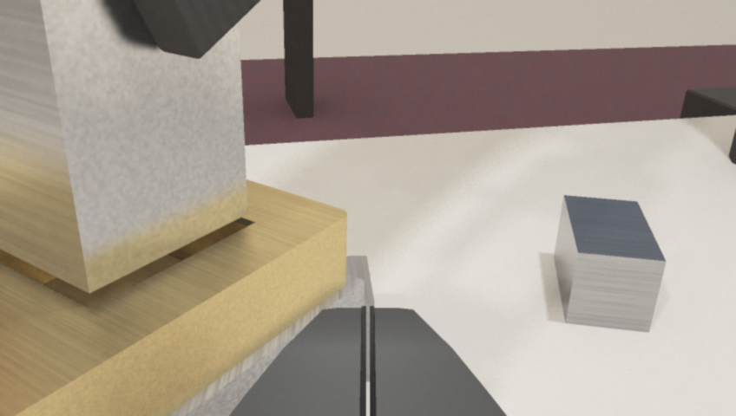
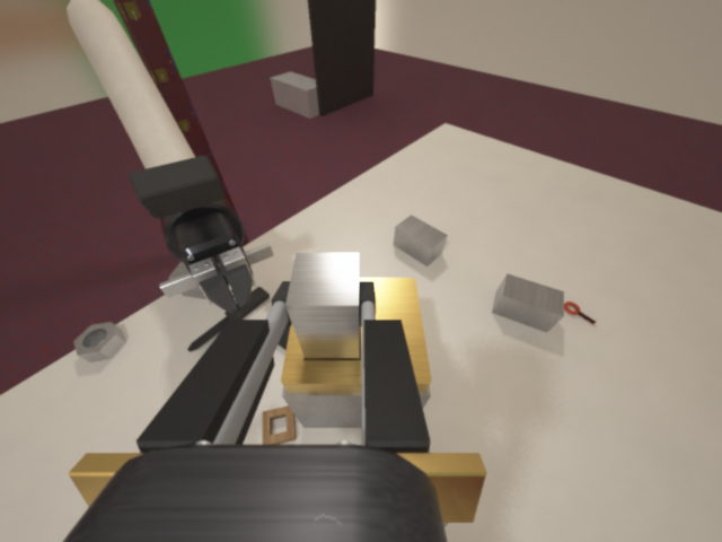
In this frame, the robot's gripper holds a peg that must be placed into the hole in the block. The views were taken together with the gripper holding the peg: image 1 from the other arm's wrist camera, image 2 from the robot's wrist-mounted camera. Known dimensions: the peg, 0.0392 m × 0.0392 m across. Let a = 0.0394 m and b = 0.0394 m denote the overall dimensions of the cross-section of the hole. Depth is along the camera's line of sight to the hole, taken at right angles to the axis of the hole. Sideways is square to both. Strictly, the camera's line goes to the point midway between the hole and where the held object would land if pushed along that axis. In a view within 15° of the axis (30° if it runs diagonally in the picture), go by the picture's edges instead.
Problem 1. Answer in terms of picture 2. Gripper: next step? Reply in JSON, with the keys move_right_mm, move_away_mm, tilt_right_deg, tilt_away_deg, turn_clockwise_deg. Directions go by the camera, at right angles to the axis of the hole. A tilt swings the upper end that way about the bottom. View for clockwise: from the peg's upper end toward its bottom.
{"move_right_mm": 0.1, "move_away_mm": 0.0, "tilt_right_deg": 0, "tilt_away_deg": 0, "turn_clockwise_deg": 0}
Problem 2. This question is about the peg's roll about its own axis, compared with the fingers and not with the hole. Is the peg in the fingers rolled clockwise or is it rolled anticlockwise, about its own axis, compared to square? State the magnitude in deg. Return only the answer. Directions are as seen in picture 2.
0°
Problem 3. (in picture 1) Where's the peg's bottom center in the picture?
(111, 221)
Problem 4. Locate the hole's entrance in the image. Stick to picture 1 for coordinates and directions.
(112, 231)
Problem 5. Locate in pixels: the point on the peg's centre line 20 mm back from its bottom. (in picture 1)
(97, 128)
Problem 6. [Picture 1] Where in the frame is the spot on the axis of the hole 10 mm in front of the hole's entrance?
(105, 186)
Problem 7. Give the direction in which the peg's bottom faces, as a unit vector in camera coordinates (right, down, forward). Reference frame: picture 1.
[-0.03, 0.91, 0.42]
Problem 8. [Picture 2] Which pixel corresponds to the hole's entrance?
(333, 334)
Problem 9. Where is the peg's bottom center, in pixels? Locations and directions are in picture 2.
(333, 333)
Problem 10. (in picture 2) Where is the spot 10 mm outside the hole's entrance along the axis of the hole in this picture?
(332, 328)
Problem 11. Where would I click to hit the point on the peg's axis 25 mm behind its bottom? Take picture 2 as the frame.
(330, 315)
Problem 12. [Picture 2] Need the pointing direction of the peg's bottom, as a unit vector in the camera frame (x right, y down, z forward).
[0.00, 0.65, 0.76]
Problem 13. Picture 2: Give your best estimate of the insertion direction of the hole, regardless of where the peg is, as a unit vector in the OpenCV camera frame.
[0.00, 0.65, 0.76]
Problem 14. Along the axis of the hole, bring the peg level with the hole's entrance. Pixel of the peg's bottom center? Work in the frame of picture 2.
(333, 334)
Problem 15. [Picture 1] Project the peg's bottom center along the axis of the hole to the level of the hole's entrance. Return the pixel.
(112, 231)
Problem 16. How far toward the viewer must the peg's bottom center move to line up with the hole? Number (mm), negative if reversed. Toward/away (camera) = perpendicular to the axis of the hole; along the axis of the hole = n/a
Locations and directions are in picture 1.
-0.1
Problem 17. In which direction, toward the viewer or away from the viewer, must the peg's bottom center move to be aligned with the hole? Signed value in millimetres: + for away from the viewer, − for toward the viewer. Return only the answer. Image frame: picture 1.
0.1
